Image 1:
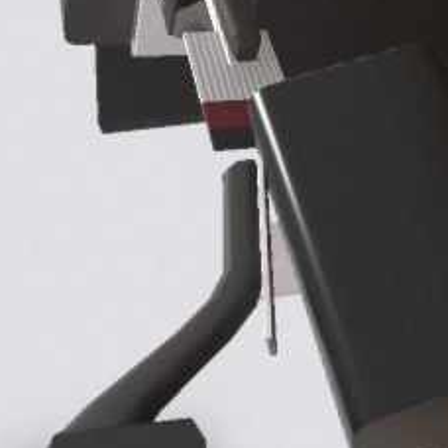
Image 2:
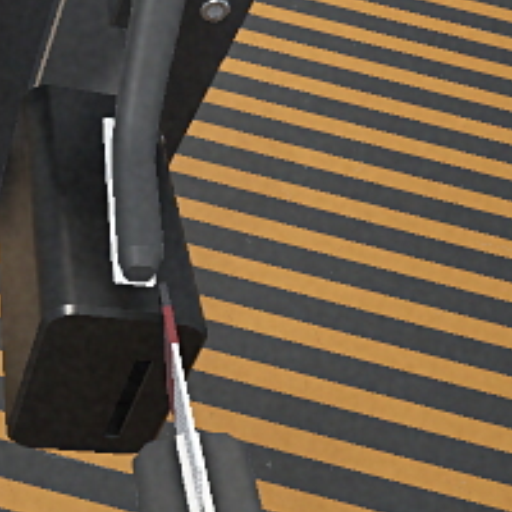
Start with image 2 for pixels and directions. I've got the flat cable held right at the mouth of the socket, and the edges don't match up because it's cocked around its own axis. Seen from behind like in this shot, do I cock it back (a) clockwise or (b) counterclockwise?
a
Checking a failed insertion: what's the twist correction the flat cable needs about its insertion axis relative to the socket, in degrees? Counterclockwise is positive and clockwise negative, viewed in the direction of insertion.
-20°
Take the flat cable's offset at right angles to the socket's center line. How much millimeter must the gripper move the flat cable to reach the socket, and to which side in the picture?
6.7 mm to the left
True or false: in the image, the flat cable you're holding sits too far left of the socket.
False
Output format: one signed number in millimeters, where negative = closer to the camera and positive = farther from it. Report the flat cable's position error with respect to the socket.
-15.2
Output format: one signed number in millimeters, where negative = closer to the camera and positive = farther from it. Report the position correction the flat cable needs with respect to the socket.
15.2
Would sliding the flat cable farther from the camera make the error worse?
No
